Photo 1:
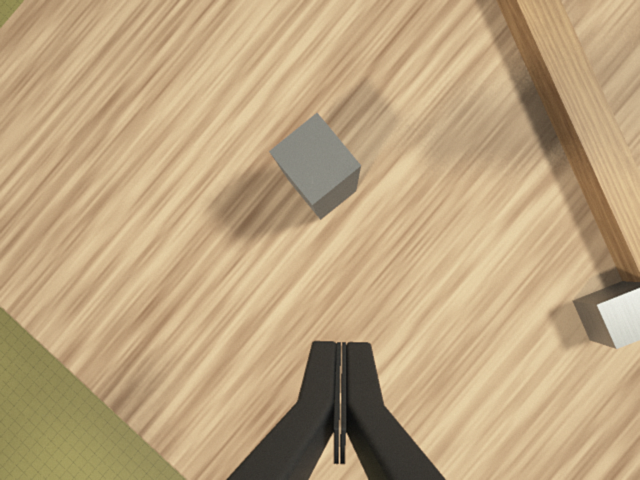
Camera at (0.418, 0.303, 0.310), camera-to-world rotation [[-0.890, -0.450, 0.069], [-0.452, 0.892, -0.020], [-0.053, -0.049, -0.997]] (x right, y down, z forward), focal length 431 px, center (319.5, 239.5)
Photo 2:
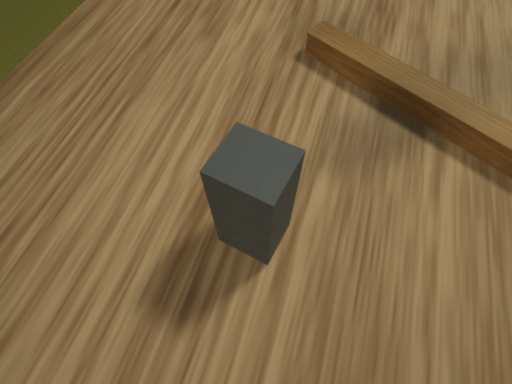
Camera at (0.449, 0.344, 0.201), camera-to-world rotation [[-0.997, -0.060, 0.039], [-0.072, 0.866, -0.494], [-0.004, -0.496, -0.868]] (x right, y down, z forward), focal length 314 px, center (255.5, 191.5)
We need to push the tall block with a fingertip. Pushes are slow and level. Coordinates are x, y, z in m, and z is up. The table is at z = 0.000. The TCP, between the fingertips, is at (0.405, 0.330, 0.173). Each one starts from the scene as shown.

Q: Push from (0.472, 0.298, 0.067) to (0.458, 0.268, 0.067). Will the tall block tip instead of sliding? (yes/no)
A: yes

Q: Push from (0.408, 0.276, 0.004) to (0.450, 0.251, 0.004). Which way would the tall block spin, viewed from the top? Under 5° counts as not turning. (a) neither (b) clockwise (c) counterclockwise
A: c

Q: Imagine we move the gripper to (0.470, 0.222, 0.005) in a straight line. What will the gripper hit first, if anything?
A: The tall block
